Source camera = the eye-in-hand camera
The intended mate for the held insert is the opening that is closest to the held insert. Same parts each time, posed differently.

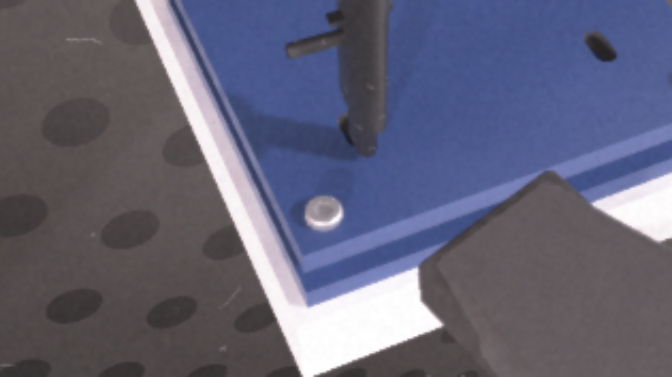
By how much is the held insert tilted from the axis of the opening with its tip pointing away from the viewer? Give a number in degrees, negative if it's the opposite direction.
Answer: 0
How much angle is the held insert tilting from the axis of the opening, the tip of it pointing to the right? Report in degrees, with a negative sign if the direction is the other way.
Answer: 0
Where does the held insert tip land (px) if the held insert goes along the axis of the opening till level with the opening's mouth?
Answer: (362, 148)

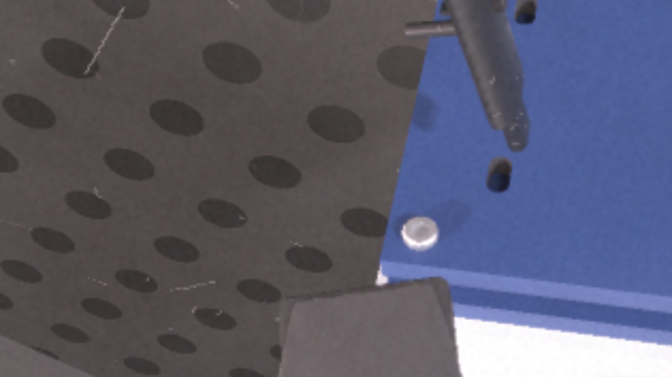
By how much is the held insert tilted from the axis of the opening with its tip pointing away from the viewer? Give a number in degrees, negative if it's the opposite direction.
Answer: 0
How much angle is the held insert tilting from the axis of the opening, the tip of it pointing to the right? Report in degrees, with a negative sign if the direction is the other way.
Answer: 14
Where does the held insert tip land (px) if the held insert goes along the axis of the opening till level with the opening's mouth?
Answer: (516, 184)

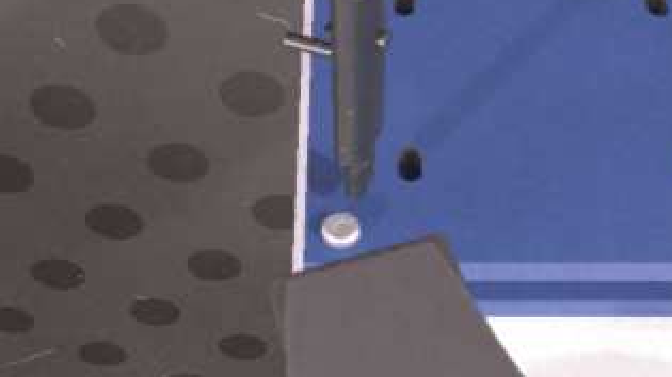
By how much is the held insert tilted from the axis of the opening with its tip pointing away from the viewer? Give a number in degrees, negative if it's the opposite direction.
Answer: -6
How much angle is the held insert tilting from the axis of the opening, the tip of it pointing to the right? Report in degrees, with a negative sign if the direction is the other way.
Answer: 0
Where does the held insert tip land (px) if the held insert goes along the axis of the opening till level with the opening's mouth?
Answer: (359, 198)

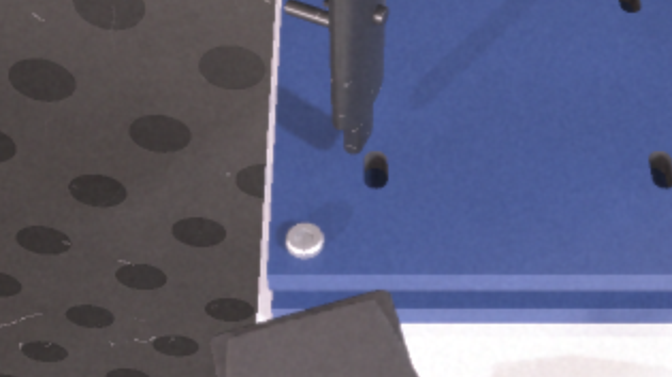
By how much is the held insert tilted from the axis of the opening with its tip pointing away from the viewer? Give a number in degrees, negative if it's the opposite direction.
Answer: -1
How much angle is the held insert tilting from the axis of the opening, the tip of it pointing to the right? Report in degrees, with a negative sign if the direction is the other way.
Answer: 0
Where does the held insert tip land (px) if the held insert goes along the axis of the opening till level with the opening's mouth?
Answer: (358, 153)

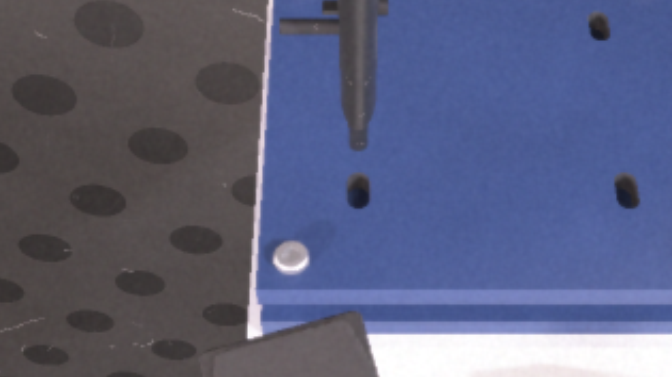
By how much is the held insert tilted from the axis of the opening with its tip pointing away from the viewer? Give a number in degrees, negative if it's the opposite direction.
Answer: 0
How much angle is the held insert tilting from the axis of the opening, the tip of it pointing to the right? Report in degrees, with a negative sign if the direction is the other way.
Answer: 0
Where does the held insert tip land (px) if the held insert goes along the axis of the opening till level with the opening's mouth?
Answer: (358, 190)

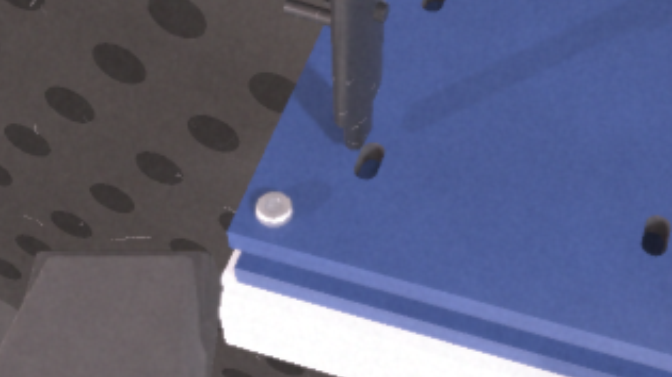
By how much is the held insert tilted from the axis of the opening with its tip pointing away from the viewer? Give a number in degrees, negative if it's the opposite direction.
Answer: 0
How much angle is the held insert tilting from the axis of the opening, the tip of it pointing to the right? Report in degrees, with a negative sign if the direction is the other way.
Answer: 0
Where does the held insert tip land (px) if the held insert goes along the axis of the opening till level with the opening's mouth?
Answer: (358, 144)
